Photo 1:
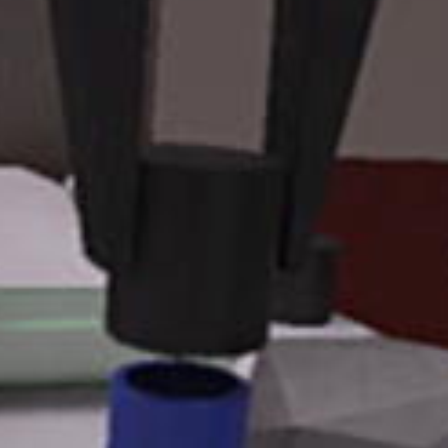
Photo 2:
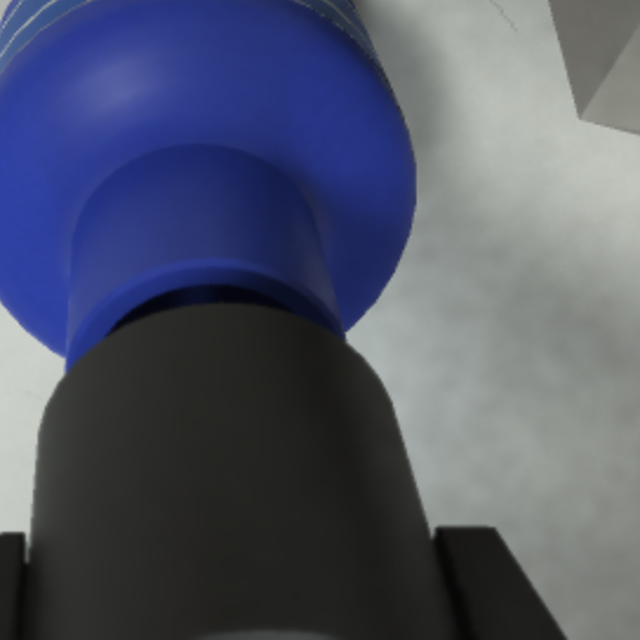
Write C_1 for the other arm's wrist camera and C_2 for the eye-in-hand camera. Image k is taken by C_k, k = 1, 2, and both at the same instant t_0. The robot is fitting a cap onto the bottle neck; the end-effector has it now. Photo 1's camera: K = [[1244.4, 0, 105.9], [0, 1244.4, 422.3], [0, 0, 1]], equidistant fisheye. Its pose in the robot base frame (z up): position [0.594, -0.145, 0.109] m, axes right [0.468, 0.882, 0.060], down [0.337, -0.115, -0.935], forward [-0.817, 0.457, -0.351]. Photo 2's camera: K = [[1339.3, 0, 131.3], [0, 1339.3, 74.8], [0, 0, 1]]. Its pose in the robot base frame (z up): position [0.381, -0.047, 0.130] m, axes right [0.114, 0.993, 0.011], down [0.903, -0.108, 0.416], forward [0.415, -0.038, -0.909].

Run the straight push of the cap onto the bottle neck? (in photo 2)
Yes. It's lined up and straight, so slide it straight on.
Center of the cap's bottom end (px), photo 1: [186, 334]
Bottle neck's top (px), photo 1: [181, 379]
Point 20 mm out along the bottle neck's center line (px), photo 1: [191, 251]
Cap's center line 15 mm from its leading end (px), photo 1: [194, 237]
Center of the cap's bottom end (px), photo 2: [217, 451]
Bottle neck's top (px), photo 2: [208, 384]
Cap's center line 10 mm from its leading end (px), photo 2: [228, 559]
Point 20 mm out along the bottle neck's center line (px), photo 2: [229, 591]
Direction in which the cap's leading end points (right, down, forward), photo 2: [-0.01, -0.42, 0.91]
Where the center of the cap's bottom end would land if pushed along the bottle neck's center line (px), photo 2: [210, 386]
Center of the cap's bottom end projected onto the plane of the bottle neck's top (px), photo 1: [182, 380]

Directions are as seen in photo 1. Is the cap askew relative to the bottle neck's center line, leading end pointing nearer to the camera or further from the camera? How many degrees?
0°

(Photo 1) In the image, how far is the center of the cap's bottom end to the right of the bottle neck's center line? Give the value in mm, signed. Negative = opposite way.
0

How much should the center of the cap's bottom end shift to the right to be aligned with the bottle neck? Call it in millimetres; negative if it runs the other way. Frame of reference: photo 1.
0
